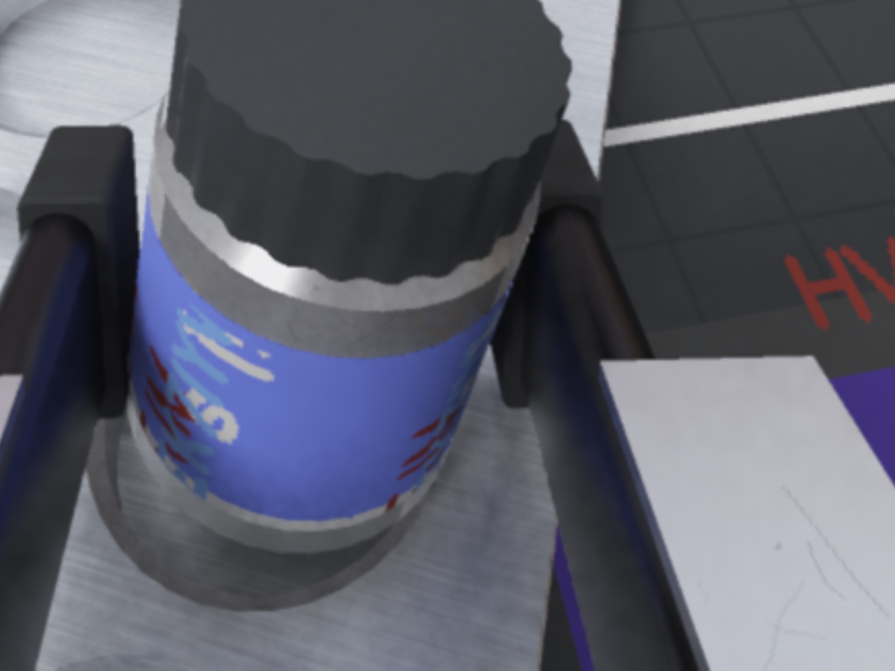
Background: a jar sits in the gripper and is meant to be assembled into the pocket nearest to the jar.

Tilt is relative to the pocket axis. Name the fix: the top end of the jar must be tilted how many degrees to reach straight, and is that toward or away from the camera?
7 degrees toward the camera
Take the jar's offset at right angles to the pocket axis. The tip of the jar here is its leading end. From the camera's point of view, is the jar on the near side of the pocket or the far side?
The near side.
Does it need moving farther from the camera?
Yes.
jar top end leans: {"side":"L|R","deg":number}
{"side":"R","deg":13}
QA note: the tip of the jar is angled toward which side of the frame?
Left
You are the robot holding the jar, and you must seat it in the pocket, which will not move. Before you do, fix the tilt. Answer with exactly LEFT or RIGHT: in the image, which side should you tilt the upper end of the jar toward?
LEFT
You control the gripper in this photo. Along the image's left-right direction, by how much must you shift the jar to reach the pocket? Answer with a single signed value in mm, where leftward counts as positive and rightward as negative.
+3 mm
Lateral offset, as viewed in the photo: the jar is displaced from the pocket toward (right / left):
Right
